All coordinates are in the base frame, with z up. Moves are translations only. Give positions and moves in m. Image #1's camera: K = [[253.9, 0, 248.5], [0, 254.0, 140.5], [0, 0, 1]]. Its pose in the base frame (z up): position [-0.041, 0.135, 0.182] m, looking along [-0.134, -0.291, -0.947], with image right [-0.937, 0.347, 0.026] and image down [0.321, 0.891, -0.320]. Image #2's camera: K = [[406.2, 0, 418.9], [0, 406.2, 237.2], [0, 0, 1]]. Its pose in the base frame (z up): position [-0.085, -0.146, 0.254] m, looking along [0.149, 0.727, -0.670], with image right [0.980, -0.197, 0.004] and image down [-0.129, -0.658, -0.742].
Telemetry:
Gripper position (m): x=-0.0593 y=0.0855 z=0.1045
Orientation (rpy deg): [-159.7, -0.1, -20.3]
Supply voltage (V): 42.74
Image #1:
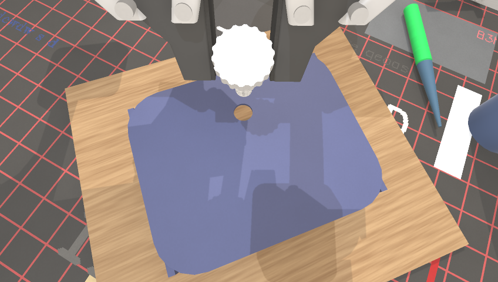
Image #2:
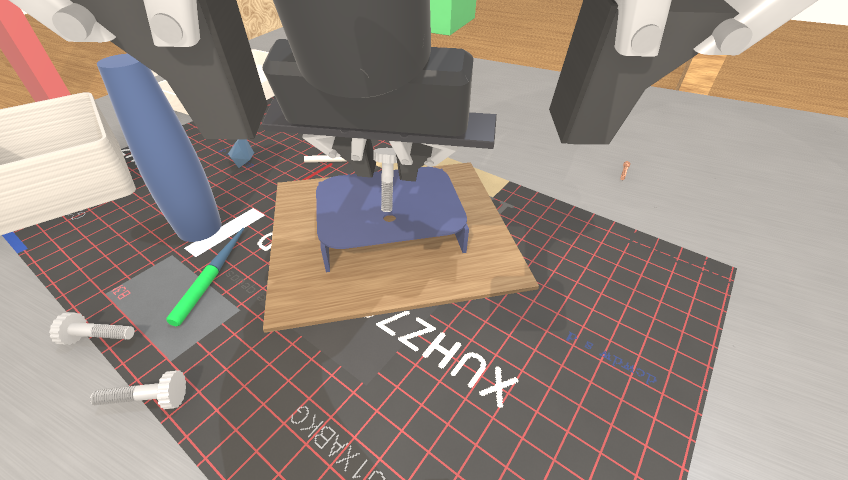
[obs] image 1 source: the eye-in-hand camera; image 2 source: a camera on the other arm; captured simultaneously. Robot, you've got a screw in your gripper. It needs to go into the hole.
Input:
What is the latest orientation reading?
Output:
[-159.7, -0.1, -20.3]
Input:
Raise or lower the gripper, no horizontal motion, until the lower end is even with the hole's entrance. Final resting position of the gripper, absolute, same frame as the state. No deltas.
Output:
x=-0.0593 y=0.0855 z=0.0926
